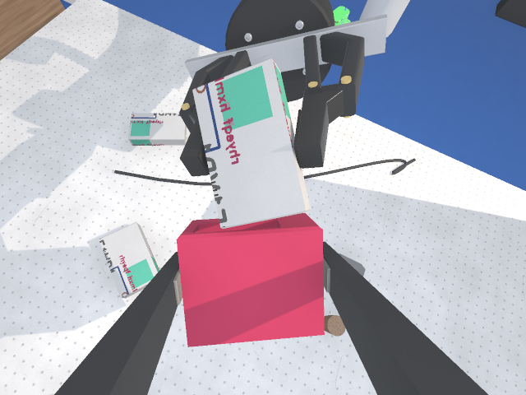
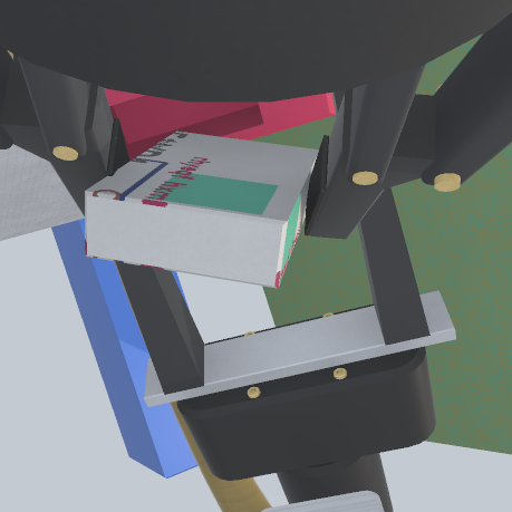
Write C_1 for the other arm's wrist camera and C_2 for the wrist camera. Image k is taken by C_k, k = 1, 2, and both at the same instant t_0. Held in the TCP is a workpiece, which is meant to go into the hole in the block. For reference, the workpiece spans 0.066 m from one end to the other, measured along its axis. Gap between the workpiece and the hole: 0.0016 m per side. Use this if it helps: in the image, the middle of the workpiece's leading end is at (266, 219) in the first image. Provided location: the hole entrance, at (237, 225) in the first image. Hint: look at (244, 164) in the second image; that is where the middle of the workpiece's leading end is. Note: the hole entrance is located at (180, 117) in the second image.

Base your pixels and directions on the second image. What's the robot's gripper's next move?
Swing the workpiece's rear end 12° right and 8° farther from the camera, pivoting on its tip. Roll it 21° counterclockwise, as seen from its rear end. Move the workpiece 0.0185 m left and 0.0095 m closer to the camera. Then slide it straight in.
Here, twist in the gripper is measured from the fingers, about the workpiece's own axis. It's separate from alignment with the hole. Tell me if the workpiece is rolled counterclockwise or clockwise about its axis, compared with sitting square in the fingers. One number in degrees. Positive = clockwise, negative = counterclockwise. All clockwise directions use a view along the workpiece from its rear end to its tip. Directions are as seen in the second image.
1
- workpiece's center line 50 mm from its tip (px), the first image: (243, 112)
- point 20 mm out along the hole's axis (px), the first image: (234, 186)
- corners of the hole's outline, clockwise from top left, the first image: (198, 224), (277, 219), (281, 227), (192, 233)
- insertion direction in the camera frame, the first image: [0.05, 0.99, 0.16]
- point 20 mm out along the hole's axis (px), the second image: (175, 143)
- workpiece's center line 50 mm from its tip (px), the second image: (200, 216)
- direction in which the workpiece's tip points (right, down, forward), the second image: [0.23, -0.44, 0.87]
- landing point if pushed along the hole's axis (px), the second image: (244, 156)
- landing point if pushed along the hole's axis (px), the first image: (266, 232)
